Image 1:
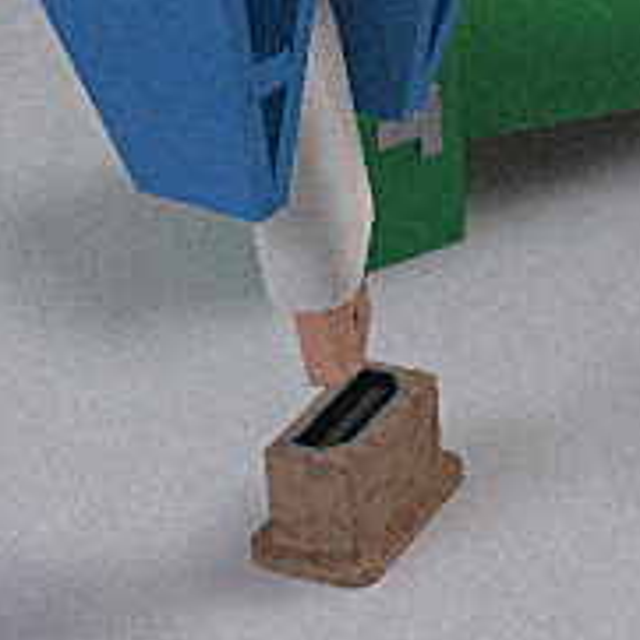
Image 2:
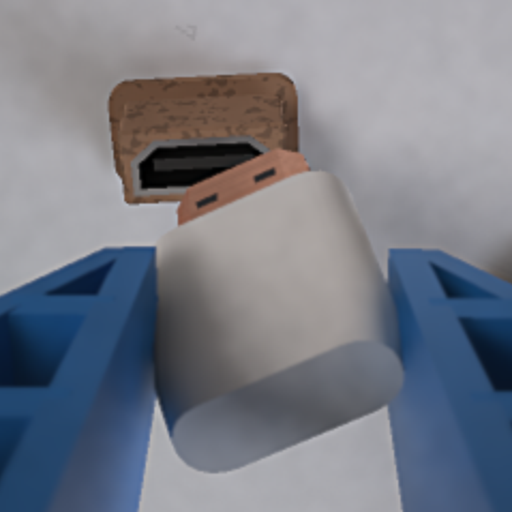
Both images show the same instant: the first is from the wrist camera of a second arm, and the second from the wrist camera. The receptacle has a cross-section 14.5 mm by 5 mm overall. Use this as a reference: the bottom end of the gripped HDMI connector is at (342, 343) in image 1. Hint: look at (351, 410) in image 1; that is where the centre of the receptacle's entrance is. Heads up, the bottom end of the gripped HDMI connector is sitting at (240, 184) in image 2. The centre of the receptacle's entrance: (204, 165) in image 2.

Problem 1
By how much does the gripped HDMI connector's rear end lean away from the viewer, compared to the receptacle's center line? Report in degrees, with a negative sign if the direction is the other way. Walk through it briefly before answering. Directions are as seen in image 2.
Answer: Leading end at (240, 184)
30 mm back along its center line: (282, 381)
If it were straight, that would be at (249, 353)
The difference has a component of 30.4 px away from the viewer
At about 11.21 px/mm, that's 30.4 / 11.21 = 2.7 mm
Its rear end leans asin(2.7 / 30) = 5° that way, so its leading end points toward the viewer
=> 5
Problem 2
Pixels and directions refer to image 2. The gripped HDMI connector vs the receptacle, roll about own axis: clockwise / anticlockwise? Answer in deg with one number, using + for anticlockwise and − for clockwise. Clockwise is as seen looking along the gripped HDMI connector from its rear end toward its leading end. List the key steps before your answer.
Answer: Across its leading end, its midline runs from (178, 212) to (303, 156)
Matched to the receptacle, that would run from (171, 190) to (308, 178)
So it's rolled about 22° anticlockwise
=> 22
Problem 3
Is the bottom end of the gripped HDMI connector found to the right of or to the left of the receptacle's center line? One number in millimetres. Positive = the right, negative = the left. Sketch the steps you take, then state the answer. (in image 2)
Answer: Leading end at (240, 184), receptacle at (204, 165)
Gap along the axis ≈ 9.5 mm
Pushed straight in, it lands at (239, 148)
Its miss has a component of 35.1 px to the right
Scale that way ≈ 9.04 px/mm
Offset = 35.1 / 9.04 = 3.9 mm
=> 3.9
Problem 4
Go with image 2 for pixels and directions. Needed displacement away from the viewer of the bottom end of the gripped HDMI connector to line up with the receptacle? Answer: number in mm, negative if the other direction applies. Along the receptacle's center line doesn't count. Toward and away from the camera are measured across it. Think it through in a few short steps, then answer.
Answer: Image 2: leading end at (240, 184), receptacle at (204, 165)
Image 1: leading end at (342, 343), receptacle at (351, 410)
Let g be the gap along the axis, d the offset away from image 2's camera, and s the offset to the right in image 2
s ≈ 3.9 mm
In image 2 it looks 1.8 mm out along the axis: 0.4 g + 0.92 d - 0.04 s = 1.8
In image 1 it looks 5.9 mm out along the axis: 0.86 g + 0.27 d - 0.43 s = 5.9
Solving: g = 9.4 mm, d = -2.0 mm
=> 2.0
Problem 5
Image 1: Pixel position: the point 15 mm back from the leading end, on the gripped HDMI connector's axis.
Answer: (310, 195)
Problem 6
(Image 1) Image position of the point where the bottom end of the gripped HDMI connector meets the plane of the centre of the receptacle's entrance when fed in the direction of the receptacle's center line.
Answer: (349, 435)
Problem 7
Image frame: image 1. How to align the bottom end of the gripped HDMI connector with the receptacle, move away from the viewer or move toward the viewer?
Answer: away
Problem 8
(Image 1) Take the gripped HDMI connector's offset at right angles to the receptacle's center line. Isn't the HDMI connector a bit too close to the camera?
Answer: Yes
